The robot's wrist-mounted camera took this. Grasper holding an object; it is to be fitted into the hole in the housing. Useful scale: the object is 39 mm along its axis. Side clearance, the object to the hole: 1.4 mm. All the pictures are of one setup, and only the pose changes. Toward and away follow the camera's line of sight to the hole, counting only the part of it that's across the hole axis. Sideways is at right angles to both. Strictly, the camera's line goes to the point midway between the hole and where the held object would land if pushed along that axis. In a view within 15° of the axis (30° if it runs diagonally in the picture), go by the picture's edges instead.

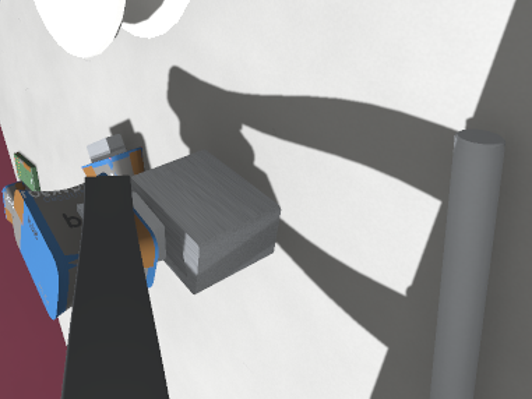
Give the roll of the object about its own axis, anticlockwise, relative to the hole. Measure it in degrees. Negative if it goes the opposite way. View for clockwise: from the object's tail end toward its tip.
-1.0
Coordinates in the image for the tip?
x=147, y=219

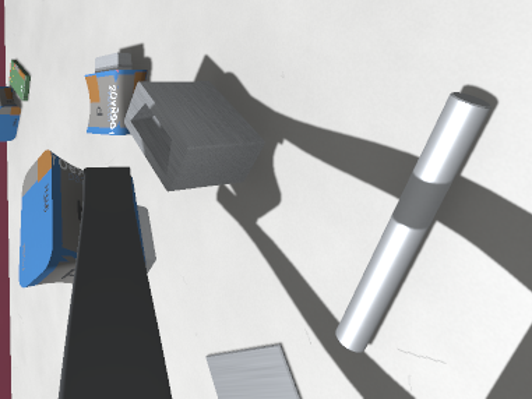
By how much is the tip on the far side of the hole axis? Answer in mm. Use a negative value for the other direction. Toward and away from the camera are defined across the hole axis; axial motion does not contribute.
-2.6
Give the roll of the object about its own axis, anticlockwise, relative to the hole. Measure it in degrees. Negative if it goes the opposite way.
-12.9
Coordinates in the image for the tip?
x=143, y=240

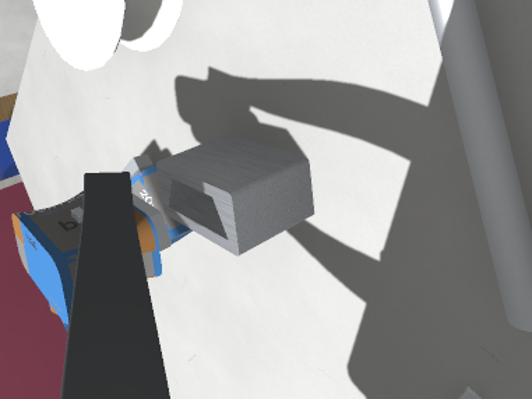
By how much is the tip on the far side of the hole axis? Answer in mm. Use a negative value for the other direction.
+7.2
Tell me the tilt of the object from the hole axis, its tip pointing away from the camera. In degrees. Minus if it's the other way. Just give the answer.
0.0
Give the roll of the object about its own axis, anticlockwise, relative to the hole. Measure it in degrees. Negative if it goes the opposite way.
-2.2
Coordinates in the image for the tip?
x=147, y=214

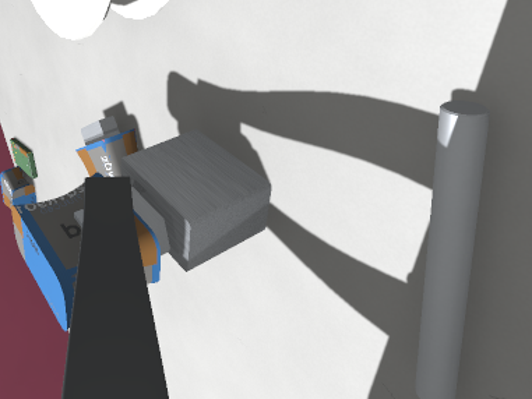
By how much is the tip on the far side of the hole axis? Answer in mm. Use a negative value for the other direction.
0.0
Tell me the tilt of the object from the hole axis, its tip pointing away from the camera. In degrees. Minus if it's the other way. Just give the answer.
0.0
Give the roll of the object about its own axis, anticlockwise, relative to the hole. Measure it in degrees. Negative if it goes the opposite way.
0.0
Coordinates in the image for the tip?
x=147, y=213

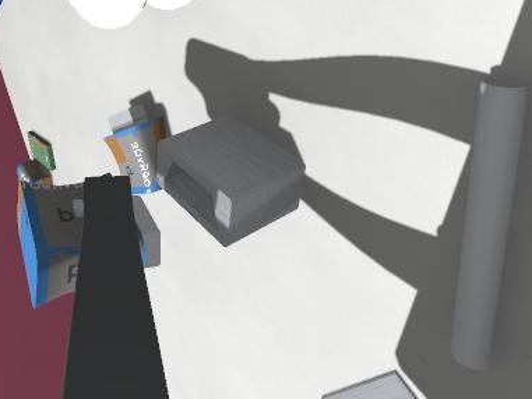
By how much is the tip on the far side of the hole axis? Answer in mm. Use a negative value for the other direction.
-0.6
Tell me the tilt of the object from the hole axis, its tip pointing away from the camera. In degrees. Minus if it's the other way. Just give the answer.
-3.0
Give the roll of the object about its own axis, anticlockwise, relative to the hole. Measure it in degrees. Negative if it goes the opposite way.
+1.2
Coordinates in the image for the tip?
x=148, y=224
